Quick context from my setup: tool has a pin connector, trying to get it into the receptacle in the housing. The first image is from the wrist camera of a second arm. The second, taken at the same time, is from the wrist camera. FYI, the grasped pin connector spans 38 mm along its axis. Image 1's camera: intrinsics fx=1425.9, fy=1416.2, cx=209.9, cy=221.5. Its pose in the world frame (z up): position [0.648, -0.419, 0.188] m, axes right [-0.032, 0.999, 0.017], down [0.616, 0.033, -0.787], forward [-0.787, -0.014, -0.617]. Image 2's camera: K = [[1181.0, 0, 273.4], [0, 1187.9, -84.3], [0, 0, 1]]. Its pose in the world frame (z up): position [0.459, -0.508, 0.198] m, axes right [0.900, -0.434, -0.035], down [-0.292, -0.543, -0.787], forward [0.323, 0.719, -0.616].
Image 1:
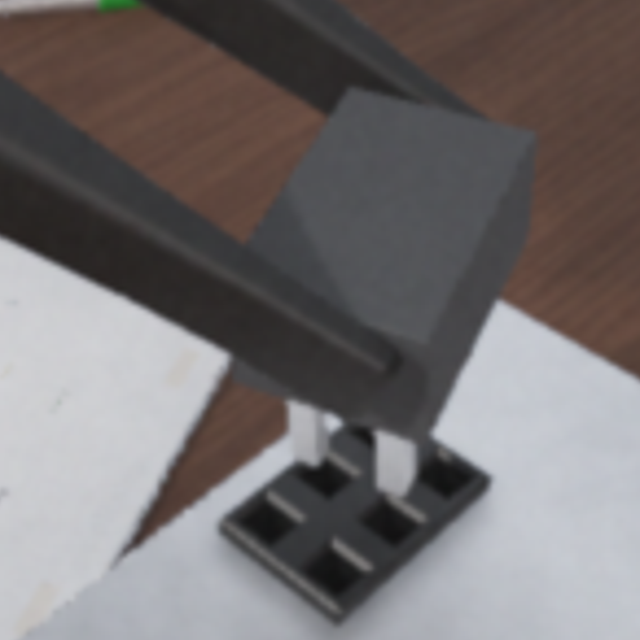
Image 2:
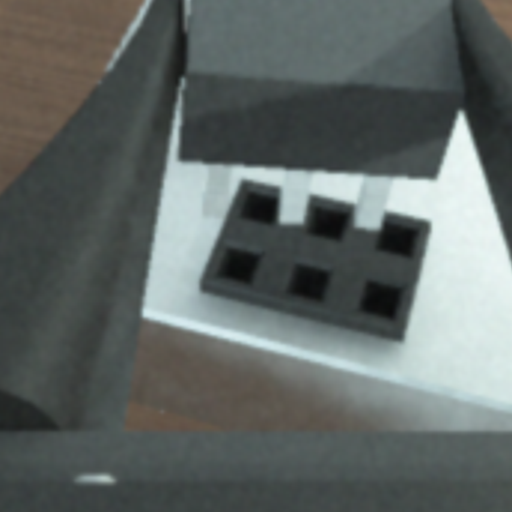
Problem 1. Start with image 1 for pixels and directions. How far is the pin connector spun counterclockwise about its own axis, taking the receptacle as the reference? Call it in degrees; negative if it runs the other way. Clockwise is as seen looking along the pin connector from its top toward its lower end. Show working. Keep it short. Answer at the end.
Across its lower end, its midline runs from (334, 383) to (441, 418)
Matched to the receptacle, that would run from (343, 372) to (432, 430)
So it's rolled about 17° counterclockwise
Answer: 17

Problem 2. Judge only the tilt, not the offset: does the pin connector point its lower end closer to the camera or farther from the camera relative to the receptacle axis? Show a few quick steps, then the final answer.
If it were straight, the pin connector would be seen about 45° from end-on
It's seen about 38° from end-on
Its top leans 45 - 38 = 7° closer to the camera, so its lower end points farther from the camera
Answer: farther

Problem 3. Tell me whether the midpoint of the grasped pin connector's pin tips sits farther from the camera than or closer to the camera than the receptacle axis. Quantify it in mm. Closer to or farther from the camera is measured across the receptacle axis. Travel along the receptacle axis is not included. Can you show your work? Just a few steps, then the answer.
Image 1: lower end at (387, 400), receptacle at (358, 495)
Image 2: lower end at (290, 181), receptacle at (317, 249)
Let g be the gap along the axis, d the offset away from image 1's camera, and s the offset to the right in image 1
s ≈ 2.3 mm
In image 1 it looks 13.3 mm out along the axis: 0.66 g + 0.75 d - 0.01 s = 13.3
In image 2 it looks -4.1 mm across the axis (right is positive): -0.95 d - 0.31 s = -4.1
Solving: g = 16.1 mm, d = 3.6 mm
Answer: 3.6 mm farther
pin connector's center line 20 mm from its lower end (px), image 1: (386, 303)
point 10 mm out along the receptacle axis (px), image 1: (364, 447)
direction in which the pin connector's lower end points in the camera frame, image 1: [0.09, 0.71, 0.70]
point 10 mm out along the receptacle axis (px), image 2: (316, 210)
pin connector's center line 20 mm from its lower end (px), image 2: (307, 98)
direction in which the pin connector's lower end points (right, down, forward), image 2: [-0.11, 0.75, 0.65]
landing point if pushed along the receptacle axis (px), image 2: (292, 243)
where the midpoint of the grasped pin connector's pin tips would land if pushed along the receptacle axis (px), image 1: (376, 479)

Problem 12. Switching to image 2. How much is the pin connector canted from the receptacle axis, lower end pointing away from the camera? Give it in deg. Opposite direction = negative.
3
